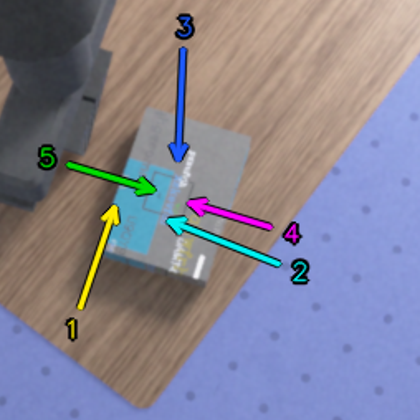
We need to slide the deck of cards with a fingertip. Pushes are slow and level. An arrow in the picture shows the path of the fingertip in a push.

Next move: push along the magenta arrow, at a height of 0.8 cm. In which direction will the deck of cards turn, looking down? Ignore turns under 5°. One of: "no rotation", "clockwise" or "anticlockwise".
no rotation
